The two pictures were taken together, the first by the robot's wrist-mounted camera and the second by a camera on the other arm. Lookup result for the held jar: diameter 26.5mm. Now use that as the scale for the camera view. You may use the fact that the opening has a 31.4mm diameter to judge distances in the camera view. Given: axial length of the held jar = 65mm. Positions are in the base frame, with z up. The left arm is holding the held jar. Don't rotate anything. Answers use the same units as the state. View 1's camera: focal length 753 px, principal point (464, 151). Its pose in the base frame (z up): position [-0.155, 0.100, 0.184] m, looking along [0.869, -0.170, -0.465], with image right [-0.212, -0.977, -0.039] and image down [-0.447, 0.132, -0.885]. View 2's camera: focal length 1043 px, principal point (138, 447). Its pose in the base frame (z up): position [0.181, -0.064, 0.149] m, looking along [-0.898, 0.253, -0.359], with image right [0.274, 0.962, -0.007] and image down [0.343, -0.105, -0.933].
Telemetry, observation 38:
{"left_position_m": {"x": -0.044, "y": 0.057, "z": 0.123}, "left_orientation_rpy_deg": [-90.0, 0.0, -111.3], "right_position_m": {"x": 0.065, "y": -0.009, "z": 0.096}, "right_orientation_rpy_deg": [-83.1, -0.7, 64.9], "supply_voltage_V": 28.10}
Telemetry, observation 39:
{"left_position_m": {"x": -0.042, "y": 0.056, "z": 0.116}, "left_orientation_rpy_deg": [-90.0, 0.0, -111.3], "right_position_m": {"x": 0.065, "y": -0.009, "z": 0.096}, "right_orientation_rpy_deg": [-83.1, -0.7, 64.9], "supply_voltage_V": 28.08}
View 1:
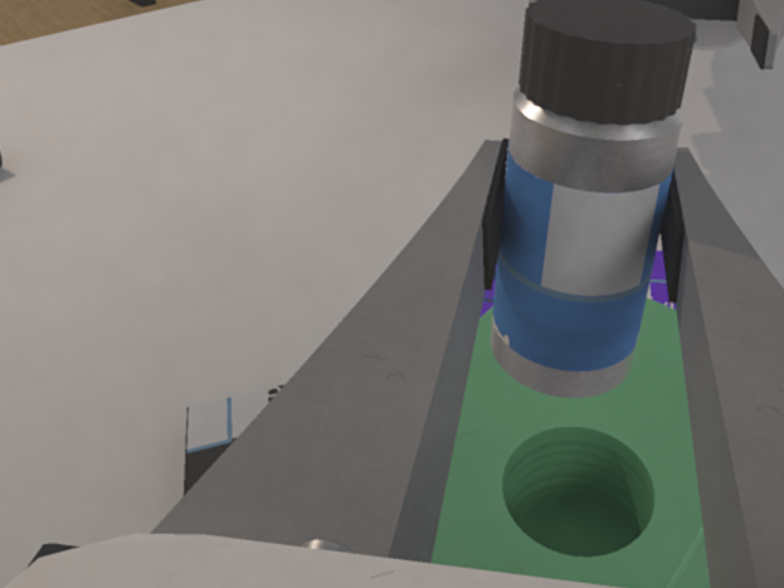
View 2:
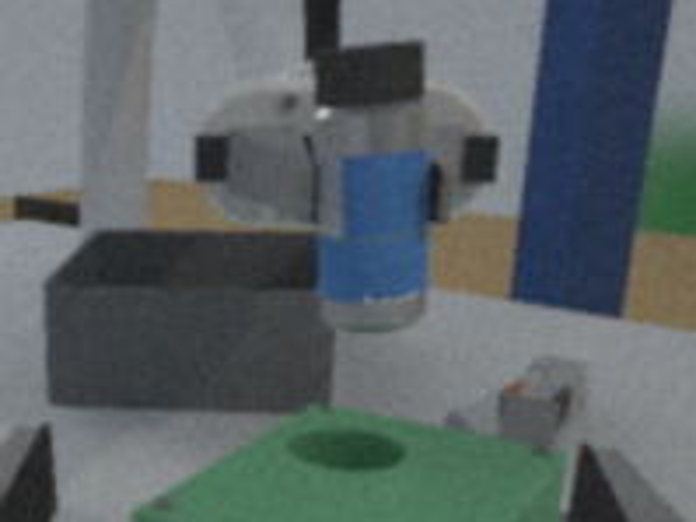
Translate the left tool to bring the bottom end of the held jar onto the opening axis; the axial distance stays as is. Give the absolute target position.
{"x": -0.044, "y": 0.052, "z": 0.116}
